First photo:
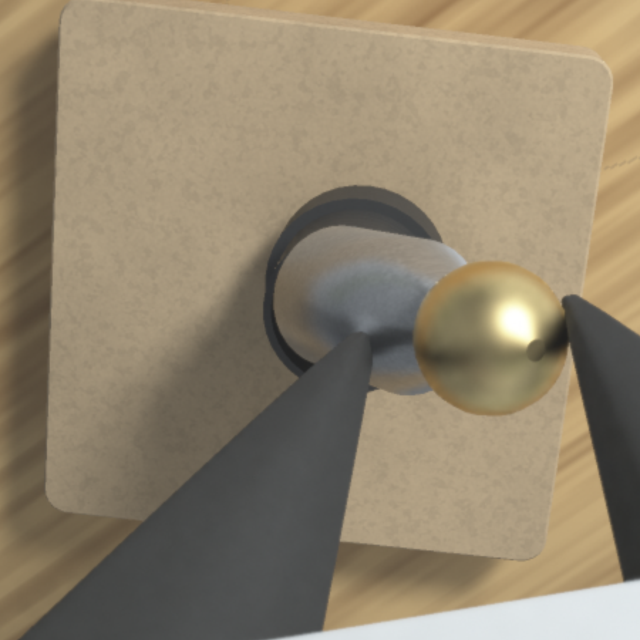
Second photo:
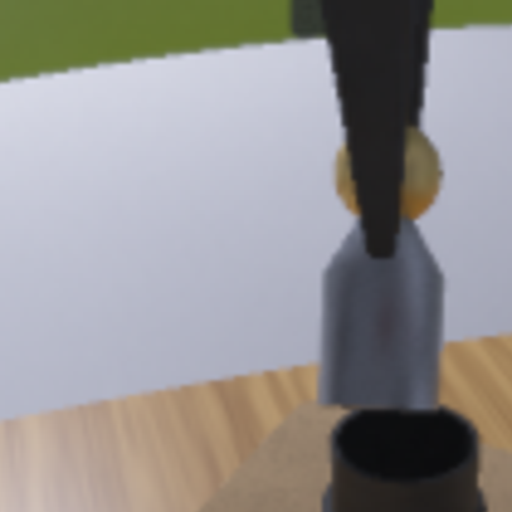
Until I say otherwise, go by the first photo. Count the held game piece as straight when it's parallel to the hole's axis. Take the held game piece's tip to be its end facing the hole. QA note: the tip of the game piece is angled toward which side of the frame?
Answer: Left
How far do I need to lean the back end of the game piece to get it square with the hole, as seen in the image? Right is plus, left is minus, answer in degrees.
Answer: -28°
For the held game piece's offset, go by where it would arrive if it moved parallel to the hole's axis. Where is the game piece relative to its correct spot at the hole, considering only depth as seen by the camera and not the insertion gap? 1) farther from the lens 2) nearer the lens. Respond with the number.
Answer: 2
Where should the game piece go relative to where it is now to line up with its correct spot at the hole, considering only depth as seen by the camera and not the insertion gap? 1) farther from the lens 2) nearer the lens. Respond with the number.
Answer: 1
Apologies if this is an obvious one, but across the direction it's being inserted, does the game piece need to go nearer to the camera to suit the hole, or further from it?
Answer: further
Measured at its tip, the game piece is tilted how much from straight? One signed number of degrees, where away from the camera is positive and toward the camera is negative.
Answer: +19°
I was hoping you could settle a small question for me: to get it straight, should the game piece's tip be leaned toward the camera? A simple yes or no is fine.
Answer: Yes
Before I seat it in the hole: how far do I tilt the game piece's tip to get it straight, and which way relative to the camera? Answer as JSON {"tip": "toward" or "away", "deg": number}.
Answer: {"tip": "toward", "deg": 19}
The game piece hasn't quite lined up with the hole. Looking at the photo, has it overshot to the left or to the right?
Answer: It has overshot to the left.
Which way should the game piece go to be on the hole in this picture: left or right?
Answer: right
